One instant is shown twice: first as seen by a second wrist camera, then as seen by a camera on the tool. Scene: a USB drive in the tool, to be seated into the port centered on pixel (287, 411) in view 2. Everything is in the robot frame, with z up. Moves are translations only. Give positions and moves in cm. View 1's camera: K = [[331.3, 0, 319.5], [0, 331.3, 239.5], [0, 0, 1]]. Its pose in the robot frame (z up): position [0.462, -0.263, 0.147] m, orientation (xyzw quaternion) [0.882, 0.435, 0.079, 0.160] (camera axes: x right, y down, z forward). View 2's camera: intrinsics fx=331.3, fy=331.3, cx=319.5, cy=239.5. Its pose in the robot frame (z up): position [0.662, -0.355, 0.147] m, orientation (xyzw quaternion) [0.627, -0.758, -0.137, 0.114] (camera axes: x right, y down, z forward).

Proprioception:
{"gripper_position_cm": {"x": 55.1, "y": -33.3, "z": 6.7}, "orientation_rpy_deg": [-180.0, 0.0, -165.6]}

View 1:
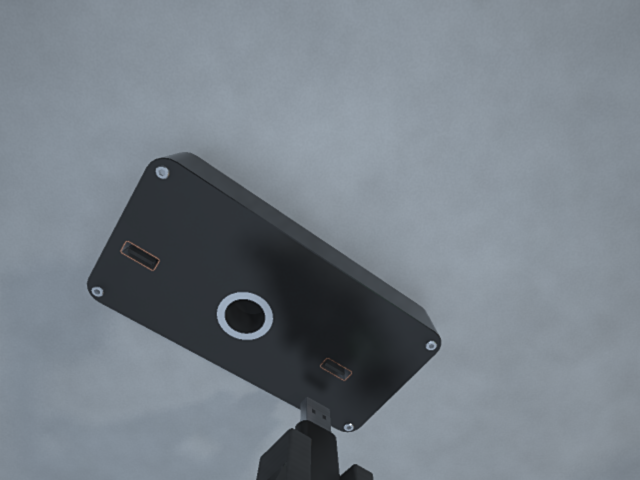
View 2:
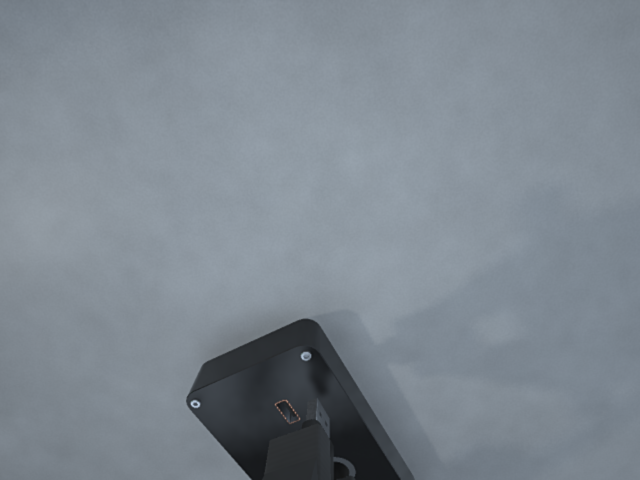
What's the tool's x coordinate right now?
55.1
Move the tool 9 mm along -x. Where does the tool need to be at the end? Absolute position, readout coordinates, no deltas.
{"x": 54.2, "y": -33.3, "z": 6.7}
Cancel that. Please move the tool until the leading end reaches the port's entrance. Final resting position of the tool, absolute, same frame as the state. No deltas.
{"x": 54.6, "y": -31.8, "z": 6.1}
